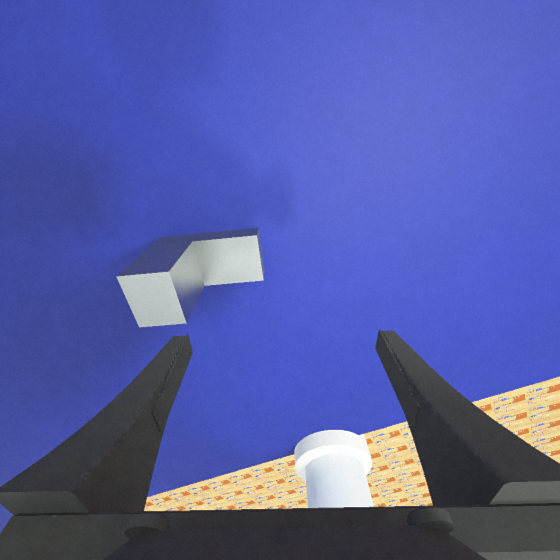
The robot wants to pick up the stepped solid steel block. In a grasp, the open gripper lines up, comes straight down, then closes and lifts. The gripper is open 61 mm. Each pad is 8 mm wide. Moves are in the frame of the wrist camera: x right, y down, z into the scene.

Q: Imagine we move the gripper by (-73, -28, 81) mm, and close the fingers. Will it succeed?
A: Yes.
